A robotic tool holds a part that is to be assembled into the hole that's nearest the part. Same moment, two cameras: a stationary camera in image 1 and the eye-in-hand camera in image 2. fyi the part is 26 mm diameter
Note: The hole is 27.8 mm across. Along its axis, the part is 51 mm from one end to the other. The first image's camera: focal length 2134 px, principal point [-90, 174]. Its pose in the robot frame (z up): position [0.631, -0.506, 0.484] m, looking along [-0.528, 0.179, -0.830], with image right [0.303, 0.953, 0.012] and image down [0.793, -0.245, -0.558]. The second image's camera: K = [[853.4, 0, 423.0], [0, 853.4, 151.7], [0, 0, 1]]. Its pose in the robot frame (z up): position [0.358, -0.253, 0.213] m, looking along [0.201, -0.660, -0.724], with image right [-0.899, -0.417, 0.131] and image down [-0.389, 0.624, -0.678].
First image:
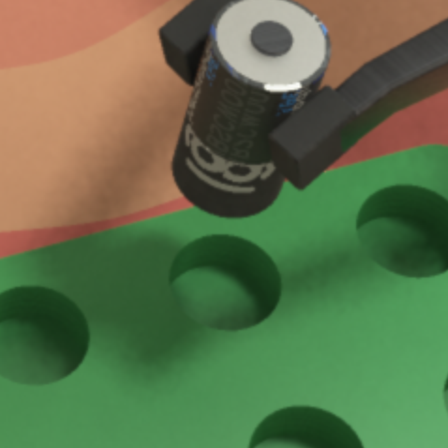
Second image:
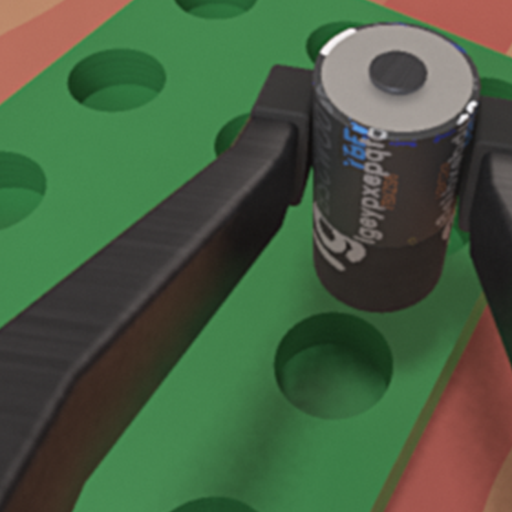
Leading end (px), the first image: [227, 172]
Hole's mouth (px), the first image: [225, 281]
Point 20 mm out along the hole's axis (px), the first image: [236, 238]
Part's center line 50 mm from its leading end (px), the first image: [270, 40]
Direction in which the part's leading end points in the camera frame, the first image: [-0.06, 0.56, 0.83]
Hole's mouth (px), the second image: [334, 363]
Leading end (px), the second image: [378, 256]
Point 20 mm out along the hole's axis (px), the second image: [339, 317]
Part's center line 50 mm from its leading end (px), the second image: [397, 75]
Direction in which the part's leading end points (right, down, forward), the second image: [-0.10, 0.65, 0.75]
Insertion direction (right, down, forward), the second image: [-0.13, 0.68, 0.72]
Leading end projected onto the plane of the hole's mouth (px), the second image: [362, 362]
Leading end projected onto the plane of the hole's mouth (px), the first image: [204, 266]

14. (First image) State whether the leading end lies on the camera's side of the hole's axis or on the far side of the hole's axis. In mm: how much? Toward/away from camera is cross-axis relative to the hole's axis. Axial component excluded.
Far side, 2.7 mm

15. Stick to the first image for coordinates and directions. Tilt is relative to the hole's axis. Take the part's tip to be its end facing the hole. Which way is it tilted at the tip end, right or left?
left

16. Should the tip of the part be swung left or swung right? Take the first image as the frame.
It should be swung right.

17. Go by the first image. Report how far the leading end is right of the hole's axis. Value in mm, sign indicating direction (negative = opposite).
-5.9

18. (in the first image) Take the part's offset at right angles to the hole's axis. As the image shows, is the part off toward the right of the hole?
No
